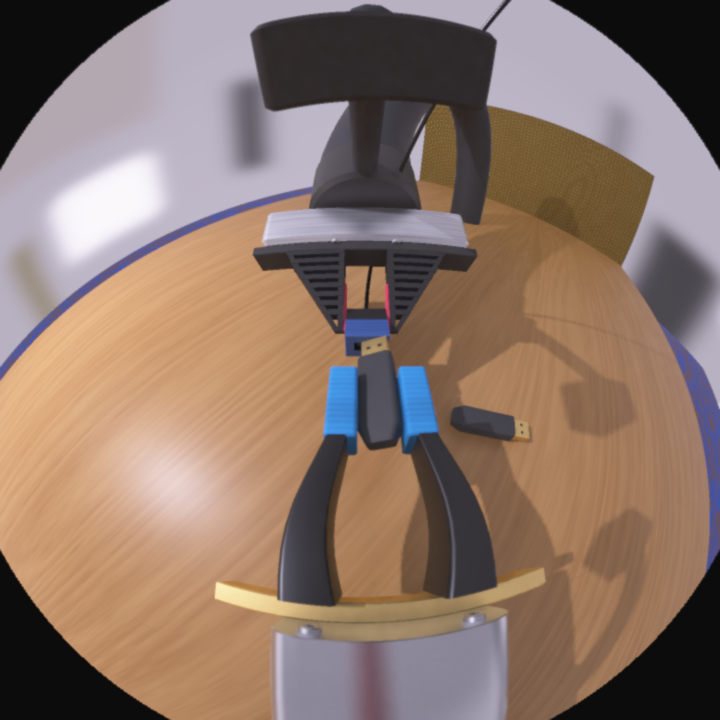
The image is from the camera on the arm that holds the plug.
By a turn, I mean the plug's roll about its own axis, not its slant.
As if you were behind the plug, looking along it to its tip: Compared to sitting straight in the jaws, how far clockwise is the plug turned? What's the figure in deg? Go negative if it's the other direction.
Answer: -20
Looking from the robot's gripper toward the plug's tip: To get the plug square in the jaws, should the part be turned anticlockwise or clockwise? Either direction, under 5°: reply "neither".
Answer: clockwise
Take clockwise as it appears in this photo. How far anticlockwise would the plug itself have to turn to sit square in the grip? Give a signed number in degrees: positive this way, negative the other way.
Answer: -20
